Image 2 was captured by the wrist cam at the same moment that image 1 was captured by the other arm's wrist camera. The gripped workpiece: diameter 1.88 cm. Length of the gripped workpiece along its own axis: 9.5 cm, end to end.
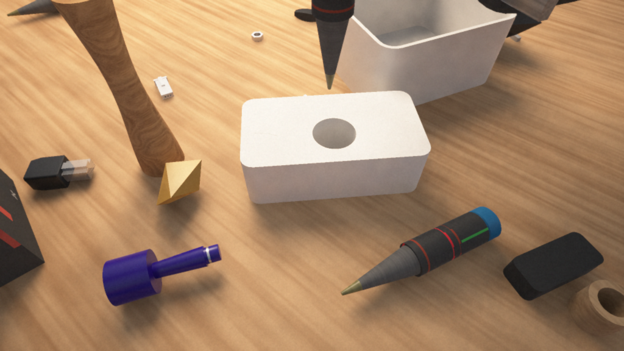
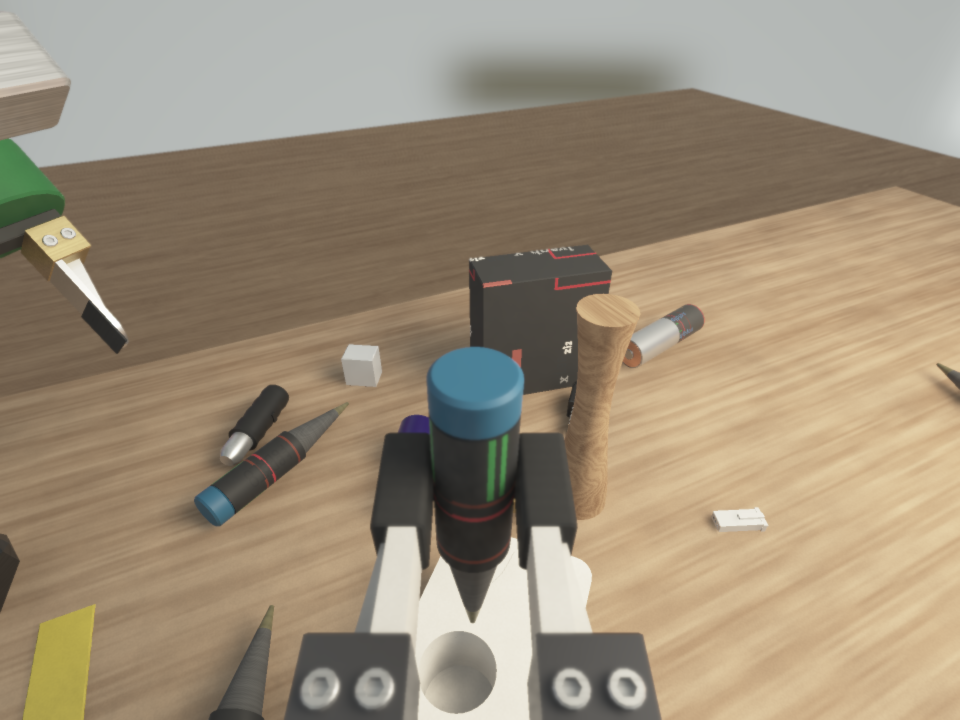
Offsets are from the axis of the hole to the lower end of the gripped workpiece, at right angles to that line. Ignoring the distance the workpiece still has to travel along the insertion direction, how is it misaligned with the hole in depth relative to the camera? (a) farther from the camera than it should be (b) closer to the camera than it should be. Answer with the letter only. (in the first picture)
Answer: a
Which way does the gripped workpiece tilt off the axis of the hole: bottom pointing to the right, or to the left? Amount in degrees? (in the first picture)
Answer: 0°
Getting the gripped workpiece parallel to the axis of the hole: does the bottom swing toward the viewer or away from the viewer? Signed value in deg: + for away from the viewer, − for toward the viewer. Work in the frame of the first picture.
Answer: +1
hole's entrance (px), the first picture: (334, 132)
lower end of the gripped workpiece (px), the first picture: (329, 88)
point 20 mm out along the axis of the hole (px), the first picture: (336, 106)
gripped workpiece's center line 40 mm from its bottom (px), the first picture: (332, 14)
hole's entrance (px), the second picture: (457, 669)
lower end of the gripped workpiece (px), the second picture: (472, 620)
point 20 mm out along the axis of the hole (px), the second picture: (455, 640)
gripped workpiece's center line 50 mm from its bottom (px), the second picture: (473, 518)
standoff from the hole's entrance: 29.0 mm
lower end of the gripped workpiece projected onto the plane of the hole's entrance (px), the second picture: (473, 664)
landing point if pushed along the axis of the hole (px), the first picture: (327, 128)
